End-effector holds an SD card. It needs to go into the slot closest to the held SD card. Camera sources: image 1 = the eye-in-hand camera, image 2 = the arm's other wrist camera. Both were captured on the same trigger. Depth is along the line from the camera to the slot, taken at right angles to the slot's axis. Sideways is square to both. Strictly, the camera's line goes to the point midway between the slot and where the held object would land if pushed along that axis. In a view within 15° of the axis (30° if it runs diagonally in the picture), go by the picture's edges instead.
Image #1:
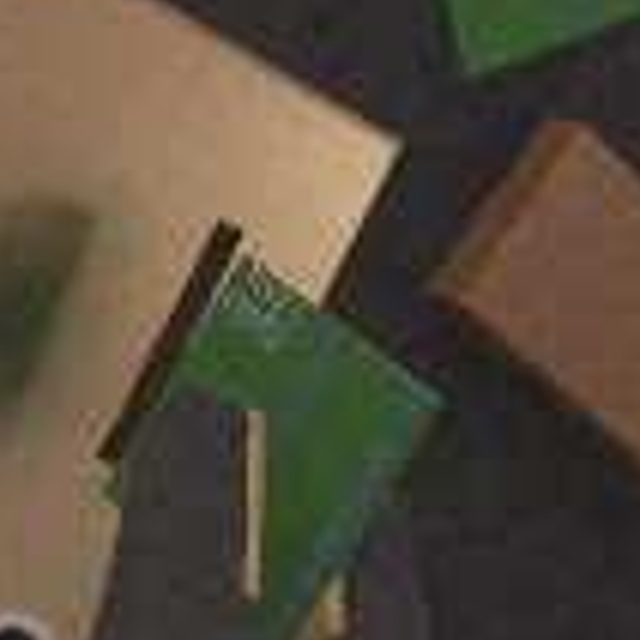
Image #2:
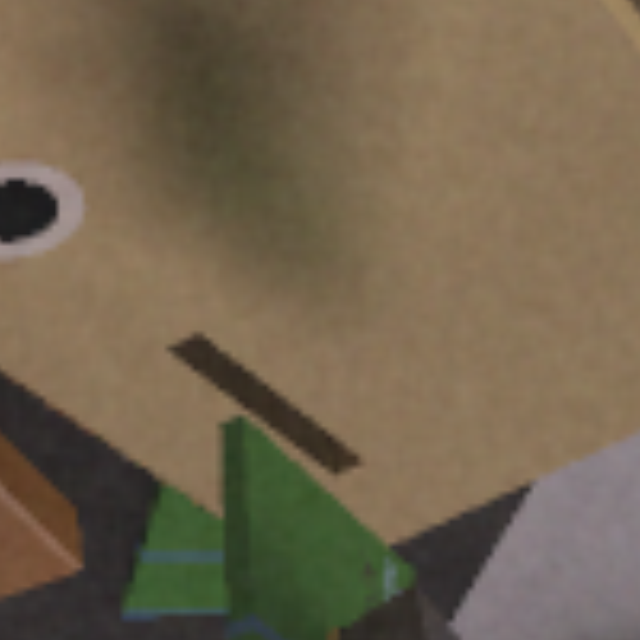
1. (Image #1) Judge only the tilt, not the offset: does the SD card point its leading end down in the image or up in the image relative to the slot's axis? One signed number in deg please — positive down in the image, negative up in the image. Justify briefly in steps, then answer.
Leading end at [179, 377]
30 mm back along its center line: [338, 524]
If it were straight, that would be at [351, 473]
The difference has a component of 51.2 px down in the image
At about 13.51 px/mm, that's 51.2 / 13.51 = 3.8 mm
Its back end leans asin(3.8 / 30) = 7° that way, so its leading end points up in the image
Answer: -7
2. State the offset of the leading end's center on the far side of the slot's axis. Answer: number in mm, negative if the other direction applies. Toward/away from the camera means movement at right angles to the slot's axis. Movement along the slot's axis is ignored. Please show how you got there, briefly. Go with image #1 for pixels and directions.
Image #1: leading end at [179, 377], slot at [170, 345]
Image #2: leading end at [320, 497], slot at [270, 408]
Let g be the gap along the axis, d the offset away from image #1's camera, and s the offset downward in image #1
s ≈ 2.1 mm
In image #1 it looks 2.0 mm out along the axis: 0.47 g + 0.88 d - 0.01 s = 2.0
In image #2 it looks 7.4 mm out along the axis: 0.83 g + 0.23 d - 0.51 s = 7.4
Solving: g = 11.2 mm, d = -3.7 mm
Answer: -3.7
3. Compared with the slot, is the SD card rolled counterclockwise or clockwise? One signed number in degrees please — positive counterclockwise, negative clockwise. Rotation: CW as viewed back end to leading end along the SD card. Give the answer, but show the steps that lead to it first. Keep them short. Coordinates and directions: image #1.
Across its leading end, its midline runs from [109, 493] to [250, 258]
Matched to the slot, that would run from [109, 493] to [250, 258]
So it's rolled about 0°
Answer: 0
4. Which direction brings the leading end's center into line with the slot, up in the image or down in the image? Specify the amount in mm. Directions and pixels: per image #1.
up, 2.1 mm
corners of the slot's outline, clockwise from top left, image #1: [219, 218], [245, 231], [122, 471], [95, 458]
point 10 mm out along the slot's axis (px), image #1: [218, 371]
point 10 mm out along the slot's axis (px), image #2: [289, 513]
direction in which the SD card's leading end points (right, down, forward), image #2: [-0.06, -0.80, 0.60]
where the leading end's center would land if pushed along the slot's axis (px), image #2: [297, 378]
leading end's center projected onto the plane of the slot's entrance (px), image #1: [128, 347]
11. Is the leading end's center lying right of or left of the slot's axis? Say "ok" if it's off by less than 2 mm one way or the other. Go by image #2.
right
